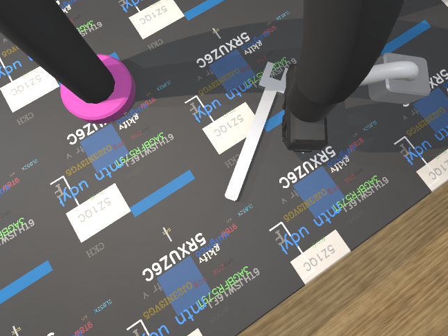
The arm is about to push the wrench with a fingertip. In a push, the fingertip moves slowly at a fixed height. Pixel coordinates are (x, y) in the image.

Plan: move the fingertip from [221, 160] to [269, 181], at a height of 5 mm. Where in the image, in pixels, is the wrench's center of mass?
[258, 124]

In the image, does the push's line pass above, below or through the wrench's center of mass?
Below it

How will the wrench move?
It slides, and turns counterclockwise by about 30° (seen from above).
